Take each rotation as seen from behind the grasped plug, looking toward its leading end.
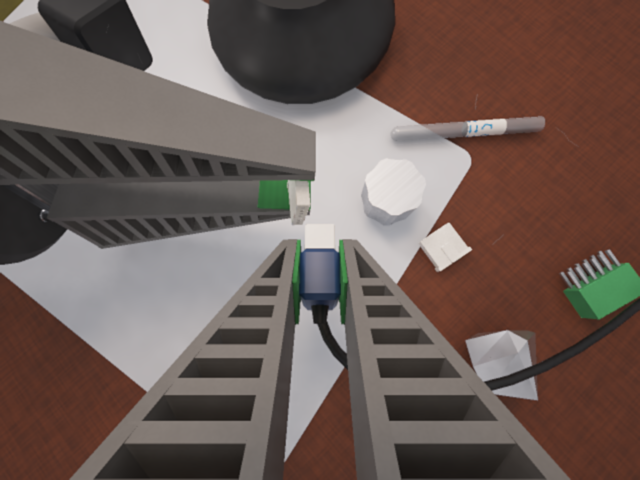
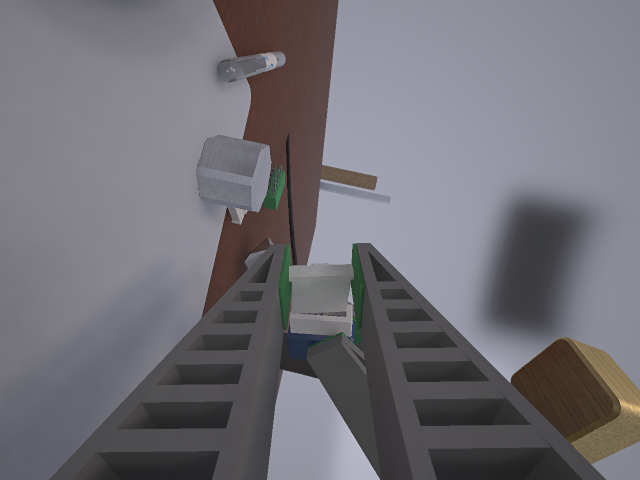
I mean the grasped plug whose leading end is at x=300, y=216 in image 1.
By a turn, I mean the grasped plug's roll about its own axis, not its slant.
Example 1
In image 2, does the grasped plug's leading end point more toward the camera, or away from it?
Away
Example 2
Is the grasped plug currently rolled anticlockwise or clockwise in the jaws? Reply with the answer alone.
Anticlockwise
